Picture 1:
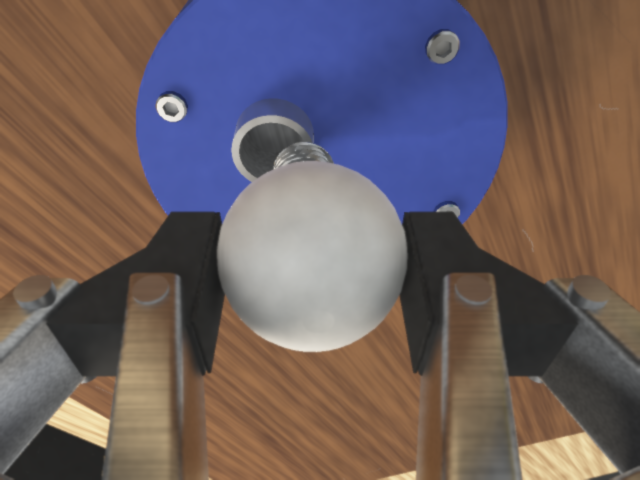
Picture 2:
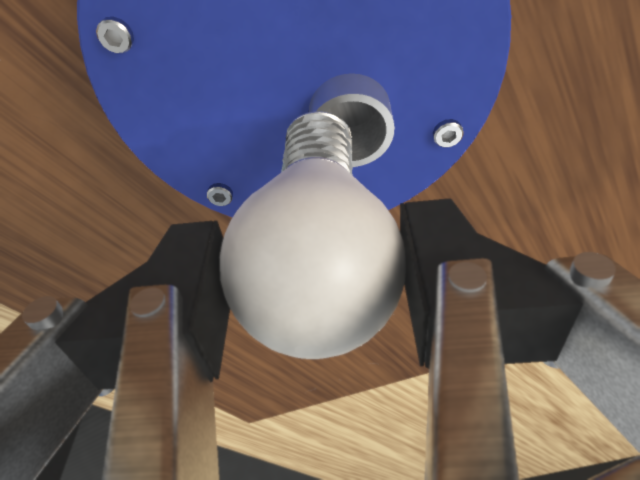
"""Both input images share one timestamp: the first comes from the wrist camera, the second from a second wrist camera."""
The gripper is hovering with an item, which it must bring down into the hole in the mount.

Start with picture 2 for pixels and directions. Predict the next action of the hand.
Swing the item's back end 7° to the near side, pivoting on its leading end. Move the item 6.9 mm right and 1.8 mm to the far side. Then slide it straight in.

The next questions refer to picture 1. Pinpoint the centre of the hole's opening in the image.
(273, 153)

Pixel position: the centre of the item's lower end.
(303, 169)

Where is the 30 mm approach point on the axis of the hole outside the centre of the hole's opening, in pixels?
(265, 242)

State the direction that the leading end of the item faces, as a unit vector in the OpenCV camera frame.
[-0.06, -0.56, 0.82]

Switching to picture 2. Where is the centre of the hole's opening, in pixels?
(351, 133)

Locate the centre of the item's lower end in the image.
(318, 136)

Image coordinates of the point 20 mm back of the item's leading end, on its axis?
(315, 209)

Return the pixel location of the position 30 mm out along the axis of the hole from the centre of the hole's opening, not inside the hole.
(359, 233)

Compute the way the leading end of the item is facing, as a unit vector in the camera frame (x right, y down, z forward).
[0.04, -0.80, 0.59]

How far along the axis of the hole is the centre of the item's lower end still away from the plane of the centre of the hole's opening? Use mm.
3.3 mm

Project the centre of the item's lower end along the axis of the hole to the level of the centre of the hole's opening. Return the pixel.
(318, 127)

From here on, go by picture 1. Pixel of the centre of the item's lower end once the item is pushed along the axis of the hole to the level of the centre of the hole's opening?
(303, 161)
